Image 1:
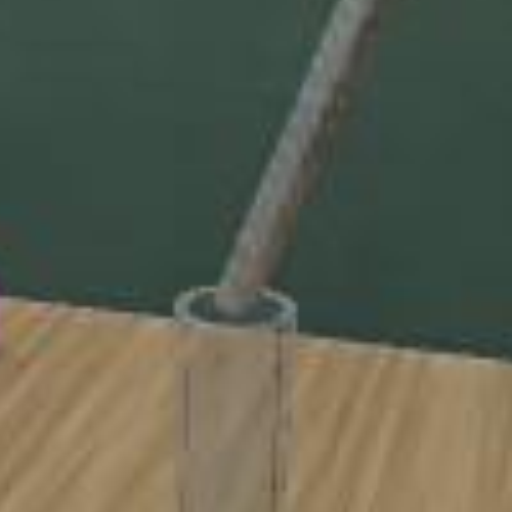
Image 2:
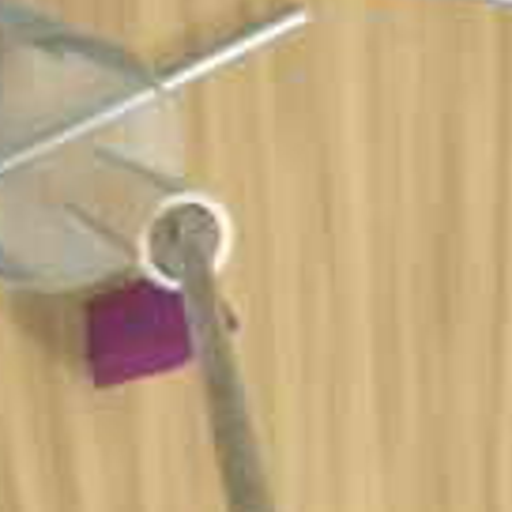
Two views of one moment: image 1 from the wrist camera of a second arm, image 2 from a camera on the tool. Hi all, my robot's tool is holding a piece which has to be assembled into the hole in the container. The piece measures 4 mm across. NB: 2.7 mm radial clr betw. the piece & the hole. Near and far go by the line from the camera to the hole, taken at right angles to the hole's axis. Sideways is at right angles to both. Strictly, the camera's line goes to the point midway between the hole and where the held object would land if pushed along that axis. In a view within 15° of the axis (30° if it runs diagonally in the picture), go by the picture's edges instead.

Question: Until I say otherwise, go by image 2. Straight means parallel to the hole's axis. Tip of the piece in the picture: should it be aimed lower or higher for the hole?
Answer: lower

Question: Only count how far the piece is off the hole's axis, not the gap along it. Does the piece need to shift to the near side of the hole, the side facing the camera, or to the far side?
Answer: far

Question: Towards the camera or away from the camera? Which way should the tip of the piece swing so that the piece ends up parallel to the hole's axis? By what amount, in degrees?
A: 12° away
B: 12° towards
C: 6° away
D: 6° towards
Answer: B
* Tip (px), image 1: (232, 305)
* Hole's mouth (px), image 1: (234, 307)
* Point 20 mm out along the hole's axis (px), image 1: (241, 110)
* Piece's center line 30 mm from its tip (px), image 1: (354, 22)
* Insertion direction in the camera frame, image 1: [-0.02, 0.95, 0.32]
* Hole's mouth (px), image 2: (185, 241)
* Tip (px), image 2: (186, 230)
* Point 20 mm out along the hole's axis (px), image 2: (259, 287)
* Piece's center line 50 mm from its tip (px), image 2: (231, 428)
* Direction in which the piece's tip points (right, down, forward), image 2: [-0.16, -0.37, 0.91]
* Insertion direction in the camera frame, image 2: [-0.48, -0.25, 0.84]
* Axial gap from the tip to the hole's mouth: 0.8 mm
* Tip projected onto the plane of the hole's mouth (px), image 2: (183, 228)
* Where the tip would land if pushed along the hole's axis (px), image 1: (232, 313)

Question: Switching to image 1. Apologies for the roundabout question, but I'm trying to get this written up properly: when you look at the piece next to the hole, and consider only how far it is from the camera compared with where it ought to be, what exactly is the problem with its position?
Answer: It's too close to the camera

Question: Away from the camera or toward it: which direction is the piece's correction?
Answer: Away from the camera.
